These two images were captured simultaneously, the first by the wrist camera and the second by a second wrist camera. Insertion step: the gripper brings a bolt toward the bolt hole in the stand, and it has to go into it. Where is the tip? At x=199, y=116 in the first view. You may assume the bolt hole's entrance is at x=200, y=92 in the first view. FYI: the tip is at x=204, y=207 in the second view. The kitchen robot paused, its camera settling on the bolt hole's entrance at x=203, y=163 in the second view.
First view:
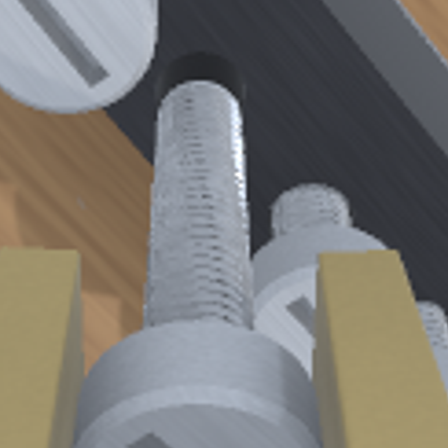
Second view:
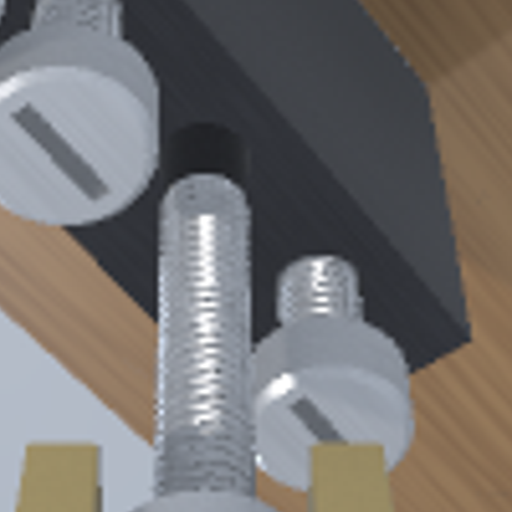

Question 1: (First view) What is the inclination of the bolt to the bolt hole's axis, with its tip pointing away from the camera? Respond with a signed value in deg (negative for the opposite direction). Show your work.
If it were straight, the bolt would be seen about 26° from end-on
It's seen about 26° from end-on
Its rear end leans 26 - 26 = 0°
So: 0
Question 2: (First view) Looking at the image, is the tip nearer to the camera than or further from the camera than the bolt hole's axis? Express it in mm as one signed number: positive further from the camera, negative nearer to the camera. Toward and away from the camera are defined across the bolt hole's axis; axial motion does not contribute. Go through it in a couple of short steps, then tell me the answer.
The first view: tip at x=199, y=116, bolt hole at x=200, y=92
The second view: tip at x=204, y=207, bolt hole at x=203, y=163
Let g be the gap along the axis, d the offset away from the first view's camera, and s the offset to the right in the first view
s ≈ -0.1 mm
In the first view it looks 2.9 mm out along the axis: 0.42 g + 0.91 d = 2.9
In the second view it looks 5.0 mm out along the axis: 0.55 g - 0.84 d = 5.0
Solving: g = 8.2 mm, d = -0.6 mm
So: -0.6
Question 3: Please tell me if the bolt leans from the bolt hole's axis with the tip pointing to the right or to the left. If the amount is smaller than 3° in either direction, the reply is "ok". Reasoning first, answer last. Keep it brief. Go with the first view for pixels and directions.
Tip at x=199, y=116
50 mm back along its center line: x=198, y=364
If it were straight, that would be at x=198, y=364
The difference has a component of 0.0 px to the left
At about 11.98 px/mm, that's 0.0 / 11.98 = 0.0 mm
Its rear end leans asin(0.0 / 50) = 0° that way
So: ok
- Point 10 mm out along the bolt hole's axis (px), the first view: x=200, y=128
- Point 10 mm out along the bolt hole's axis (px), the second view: x=203, y=211
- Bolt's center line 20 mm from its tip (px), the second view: x=204, y=315
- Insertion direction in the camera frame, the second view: [0.00, -0.67, 0.74]
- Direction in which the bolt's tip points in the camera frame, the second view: [0.00, -0.67, 0.74]
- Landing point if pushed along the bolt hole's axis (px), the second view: x=204, y=167
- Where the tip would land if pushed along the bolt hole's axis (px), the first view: x=199, y=87
